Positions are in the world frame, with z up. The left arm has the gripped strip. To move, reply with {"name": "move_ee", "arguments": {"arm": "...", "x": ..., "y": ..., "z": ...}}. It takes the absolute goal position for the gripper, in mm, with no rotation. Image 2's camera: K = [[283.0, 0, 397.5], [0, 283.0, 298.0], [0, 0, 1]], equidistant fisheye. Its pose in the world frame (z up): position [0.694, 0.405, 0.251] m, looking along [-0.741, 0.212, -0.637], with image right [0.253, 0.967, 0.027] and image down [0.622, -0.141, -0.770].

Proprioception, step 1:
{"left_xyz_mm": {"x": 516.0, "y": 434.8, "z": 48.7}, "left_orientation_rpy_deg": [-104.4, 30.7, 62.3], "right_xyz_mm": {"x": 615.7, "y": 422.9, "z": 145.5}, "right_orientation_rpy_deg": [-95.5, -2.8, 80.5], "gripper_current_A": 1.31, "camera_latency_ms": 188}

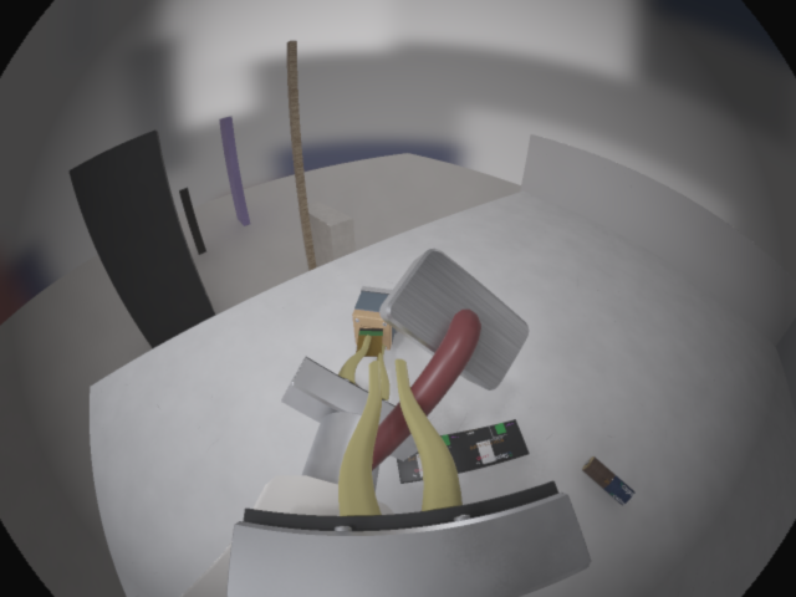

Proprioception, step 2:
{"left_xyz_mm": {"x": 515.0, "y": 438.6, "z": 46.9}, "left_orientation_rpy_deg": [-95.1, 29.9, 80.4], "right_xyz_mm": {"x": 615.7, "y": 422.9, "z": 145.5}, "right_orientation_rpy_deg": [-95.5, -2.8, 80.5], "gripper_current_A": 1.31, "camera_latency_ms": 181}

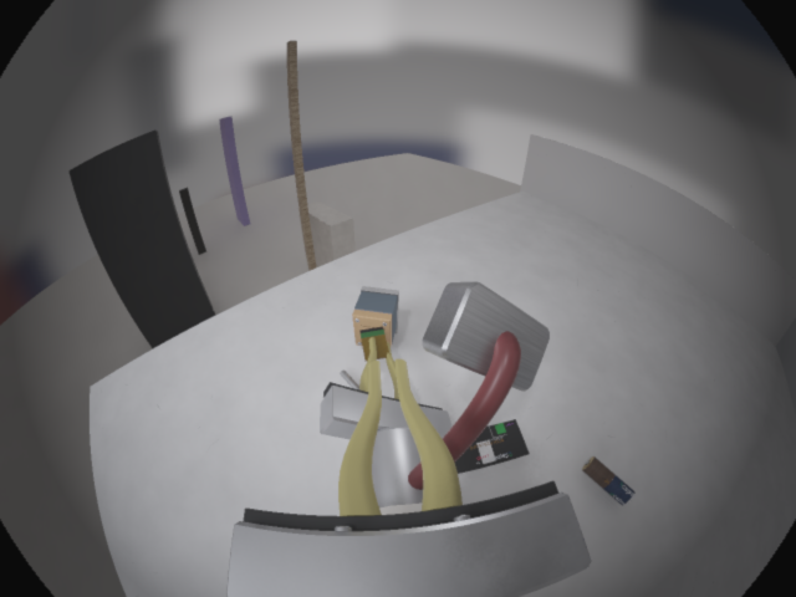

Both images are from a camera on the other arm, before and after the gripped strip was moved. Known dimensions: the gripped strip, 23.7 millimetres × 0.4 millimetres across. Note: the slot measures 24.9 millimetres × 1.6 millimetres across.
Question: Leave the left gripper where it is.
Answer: {"name": "move_ee", "arguments": {"arm": "left", "x": 515.0, "y": 438.6, "z": 46.9}}
